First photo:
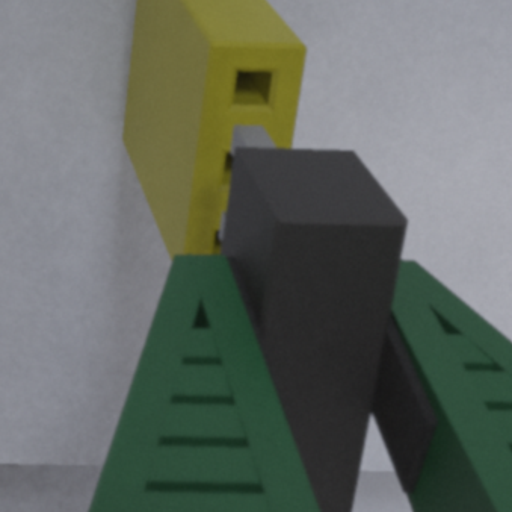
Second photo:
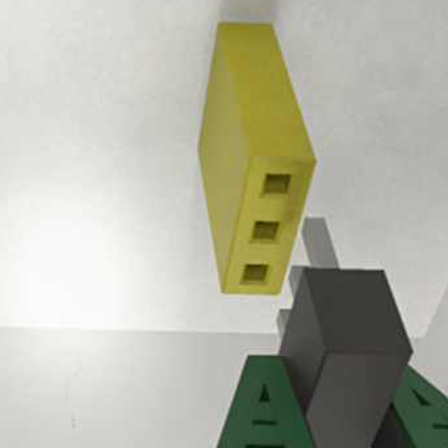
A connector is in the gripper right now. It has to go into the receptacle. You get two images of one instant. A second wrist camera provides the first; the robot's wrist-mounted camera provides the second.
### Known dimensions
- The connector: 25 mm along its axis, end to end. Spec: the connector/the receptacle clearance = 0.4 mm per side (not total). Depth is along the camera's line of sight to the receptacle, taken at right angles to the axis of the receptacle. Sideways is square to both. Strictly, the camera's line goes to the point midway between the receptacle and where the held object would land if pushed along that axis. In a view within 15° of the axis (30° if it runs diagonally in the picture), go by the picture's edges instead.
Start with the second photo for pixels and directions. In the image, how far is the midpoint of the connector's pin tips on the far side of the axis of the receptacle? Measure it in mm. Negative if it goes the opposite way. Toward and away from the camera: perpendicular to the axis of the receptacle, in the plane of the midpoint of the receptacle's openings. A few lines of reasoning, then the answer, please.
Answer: The second photo: leading end at (298, 272), receptacle at (266, 232)
The first photo: leading end at (234, 223), receptacle at (242, 171)
Let g be the gap along the axis, d the offset away from the second photo's camera, and s the offset to the right in the second photo
s ≈ 2.9 mm
In the second photo it looks 6.0 mm out along the axis: 0.67 g + 0.74 d - 0.01 s = 6.0
In the first photo it looks 3.6 mm out along the axis: 0.46 g - 0.86 d - 0.2 s = 3.6
Solving: g = 9.0 mm, d = 0.0 mm
Answer: 0.0
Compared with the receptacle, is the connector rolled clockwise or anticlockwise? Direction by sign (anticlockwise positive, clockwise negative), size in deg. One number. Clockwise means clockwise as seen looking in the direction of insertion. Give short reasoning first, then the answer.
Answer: Across its leading end, its midline runs from (289, 271) to (308, 272)
Matched to the receptacle, that would run from (289, 271) to (308, 272)
So it's rolled about 0°
Answer: 0
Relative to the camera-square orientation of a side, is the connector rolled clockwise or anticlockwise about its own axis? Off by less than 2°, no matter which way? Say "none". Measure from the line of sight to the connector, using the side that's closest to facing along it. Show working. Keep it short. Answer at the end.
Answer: Across its leading end, its midline runs from (289, 271) to (308, 272)
Square to the camera, that would run from (289, 274) to (308, 269)
So it's rolled about 22° clockwise
Answer: Clockwise
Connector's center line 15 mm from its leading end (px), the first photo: (279, 309)
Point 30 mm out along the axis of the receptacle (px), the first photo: (338, 337)
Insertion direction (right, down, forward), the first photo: [-0.02, -0.39, 0.92]
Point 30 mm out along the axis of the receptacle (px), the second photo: (306, 404)
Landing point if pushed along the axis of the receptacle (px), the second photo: (287, 227)
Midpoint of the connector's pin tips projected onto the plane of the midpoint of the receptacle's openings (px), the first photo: (212, 181)
